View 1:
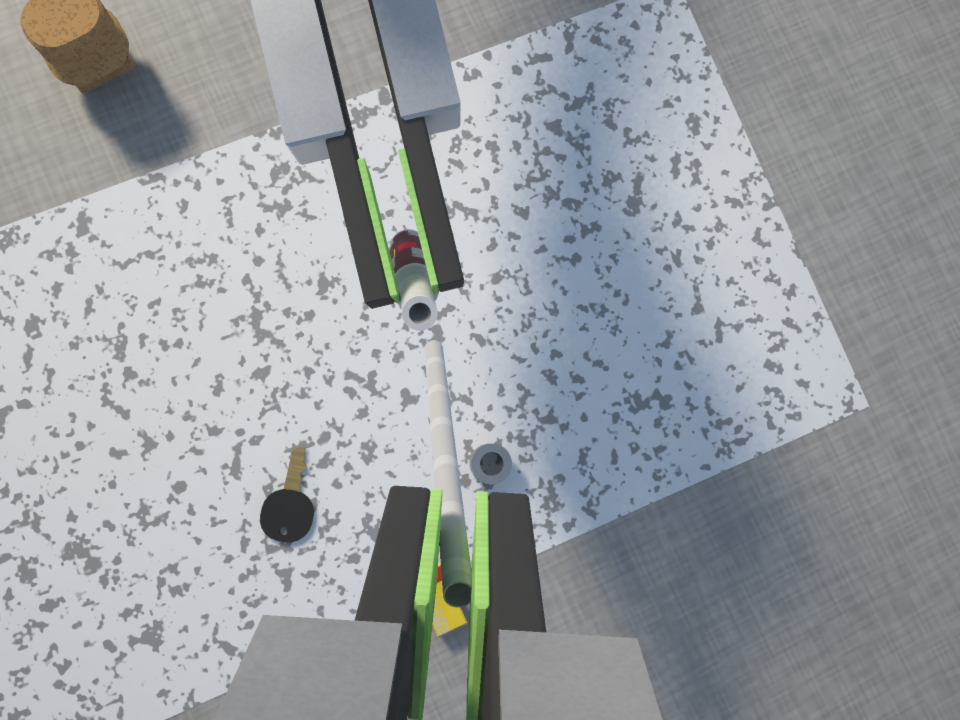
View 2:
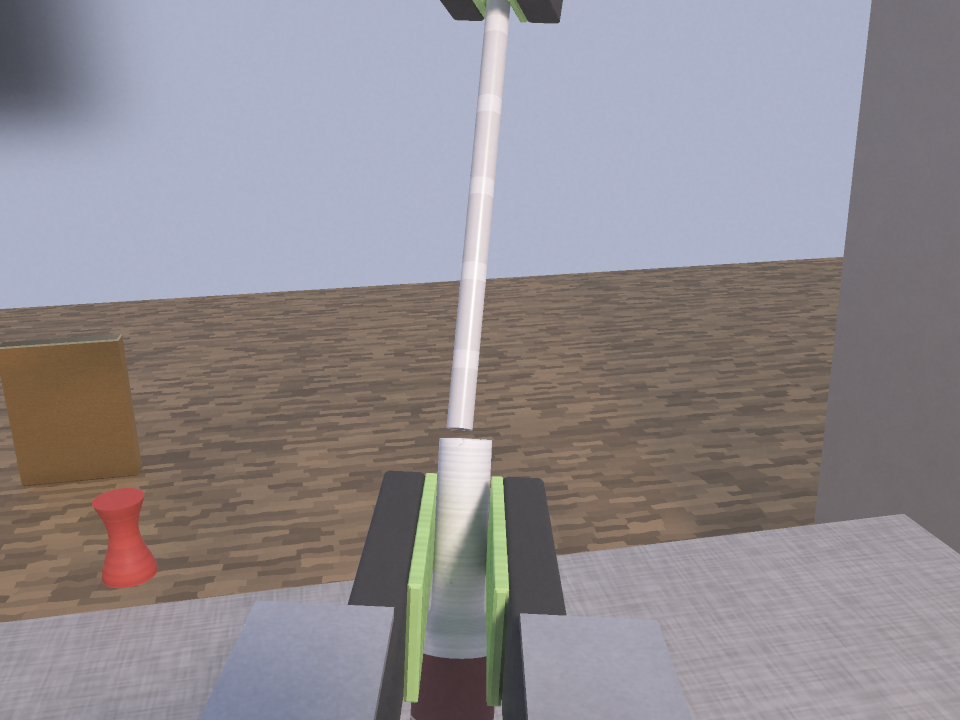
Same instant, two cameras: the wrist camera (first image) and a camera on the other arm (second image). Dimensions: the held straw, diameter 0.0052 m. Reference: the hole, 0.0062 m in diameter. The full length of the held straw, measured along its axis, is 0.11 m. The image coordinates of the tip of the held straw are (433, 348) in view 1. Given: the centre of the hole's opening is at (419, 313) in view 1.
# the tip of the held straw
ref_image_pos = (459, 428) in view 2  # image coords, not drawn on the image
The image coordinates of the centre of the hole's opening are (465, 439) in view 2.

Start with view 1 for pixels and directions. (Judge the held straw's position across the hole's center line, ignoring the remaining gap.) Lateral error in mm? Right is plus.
3.6 mm
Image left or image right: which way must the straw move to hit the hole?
Image left
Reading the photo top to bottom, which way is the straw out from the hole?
Toward the bottom
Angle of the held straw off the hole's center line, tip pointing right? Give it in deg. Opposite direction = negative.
1
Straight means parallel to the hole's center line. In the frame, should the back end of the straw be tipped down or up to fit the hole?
up
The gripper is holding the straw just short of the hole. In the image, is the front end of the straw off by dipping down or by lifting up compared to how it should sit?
up
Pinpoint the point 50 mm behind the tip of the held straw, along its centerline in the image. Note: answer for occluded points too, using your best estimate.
(441, 429)
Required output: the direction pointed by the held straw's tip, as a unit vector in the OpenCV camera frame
[-0.09, -0.38, 0.92]
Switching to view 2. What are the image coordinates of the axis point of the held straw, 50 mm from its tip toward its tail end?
(481, 191)
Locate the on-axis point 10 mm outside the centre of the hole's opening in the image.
(468, 386)
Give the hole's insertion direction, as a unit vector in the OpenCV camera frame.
[-0.05, 1.00, -0.07]
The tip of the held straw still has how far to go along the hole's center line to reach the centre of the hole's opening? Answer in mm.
1.7 mm
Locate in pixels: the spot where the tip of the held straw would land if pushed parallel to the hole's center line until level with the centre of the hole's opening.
(459, 437)
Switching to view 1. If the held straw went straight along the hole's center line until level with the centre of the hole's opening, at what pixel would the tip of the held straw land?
(433, 347)
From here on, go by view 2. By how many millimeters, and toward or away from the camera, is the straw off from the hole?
10.5 mm away from the camera.
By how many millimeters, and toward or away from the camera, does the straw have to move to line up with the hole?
10.5 mm toward the camera.
